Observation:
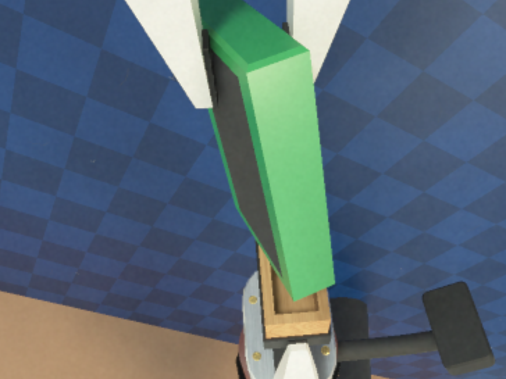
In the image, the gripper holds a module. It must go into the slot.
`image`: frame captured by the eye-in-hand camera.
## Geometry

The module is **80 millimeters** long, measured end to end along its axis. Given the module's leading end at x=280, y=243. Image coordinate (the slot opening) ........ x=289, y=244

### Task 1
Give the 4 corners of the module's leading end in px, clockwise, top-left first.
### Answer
x=239, y=209, x=268, y=198, x=330, y=285, x=296, y=300
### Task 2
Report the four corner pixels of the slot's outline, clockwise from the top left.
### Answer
x=262, y=185, x=302, y=181, x=319, y=311, x=274, y=314
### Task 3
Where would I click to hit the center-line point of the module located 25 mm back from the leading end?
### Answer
x=269, y=190
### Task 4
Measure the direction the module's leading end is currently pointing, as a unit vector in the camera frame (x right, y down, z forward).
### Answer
[0.17, 0.67, 0.72]
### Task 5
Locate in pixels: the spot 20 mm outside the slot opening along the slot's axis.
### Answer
x=289, y=217
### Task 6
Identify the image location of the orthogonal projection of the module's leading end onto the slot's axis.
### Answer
x=289, y=229
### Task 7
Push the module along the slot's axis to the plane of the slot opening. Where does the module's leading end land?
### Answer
x=281, y=257
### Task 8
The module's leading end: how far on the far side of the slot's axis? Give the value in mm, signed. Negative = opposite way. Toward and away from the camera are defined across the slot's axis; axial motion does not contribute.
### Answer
-6.0
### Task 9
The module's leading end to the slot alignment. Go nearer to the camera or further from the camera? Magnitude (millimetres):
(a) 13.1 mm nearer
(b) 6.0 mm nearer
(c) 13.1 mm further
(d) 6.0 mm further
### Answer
d
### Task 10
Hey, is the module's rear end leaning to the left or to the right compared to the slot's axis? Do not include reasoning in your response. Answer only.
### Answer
left
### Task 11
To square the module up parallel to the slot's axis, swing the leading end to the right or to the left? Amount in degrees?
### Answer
8 degrees left
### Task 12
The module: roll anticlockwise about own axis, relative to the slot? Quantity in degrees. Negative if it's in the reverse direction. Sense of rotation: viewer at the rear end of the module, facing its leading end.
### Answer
20
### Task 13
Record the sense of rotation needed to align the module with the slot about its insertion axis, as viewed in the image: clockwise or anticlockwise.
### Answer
clockwise
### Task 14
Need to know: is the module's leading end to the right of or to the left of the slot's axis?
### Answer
left
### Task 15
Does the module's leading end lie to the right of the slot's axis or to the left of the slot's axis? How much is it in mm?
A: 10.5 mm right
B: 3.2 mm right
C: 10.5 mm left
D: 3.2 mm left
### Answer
D
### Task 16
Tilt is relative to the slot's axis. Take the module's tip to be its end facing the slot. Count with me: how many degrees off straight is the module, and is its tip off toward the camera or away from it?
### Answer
17 degrees, toward the camera.
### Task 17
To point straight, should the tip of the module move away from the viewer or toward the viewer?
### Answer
away
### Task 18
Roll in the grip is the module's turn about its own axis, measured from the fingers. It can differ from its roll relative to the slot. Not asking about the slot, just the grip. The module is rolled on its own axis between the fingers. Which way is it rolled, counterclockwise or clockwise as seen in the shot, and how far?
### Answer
Counterclockwise, 19°
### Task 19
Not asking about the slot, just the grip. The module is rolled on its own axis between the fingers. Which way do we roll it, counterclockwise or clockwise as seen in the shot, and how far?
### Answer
Clockwise, 19°
